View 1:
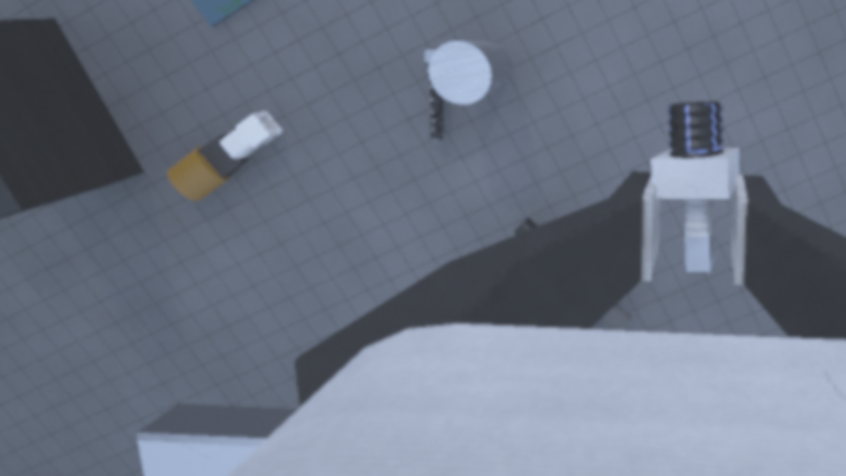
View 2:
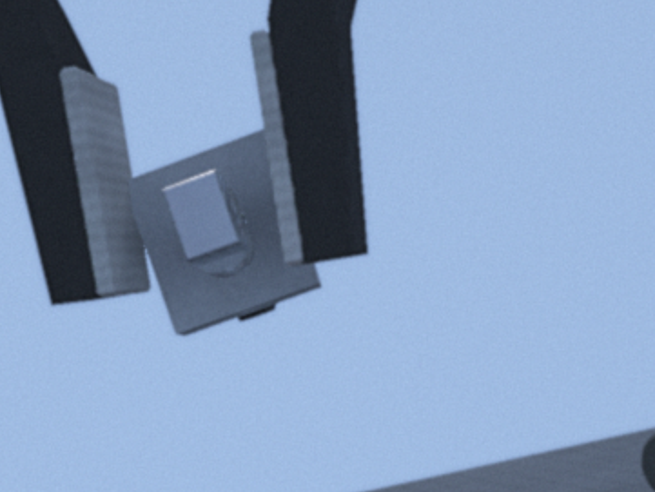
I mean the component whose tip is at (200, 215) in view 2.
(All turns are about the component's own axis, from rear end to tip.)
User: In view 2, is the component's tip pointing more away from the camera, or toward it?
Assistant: Toward
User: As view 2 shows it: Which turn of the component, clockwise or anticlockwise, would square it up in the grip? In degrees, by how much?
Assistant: Clockwise, 11 deg
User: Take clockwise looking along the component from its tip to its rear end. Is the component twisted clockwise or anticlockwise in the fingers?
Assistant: Anticlockwise
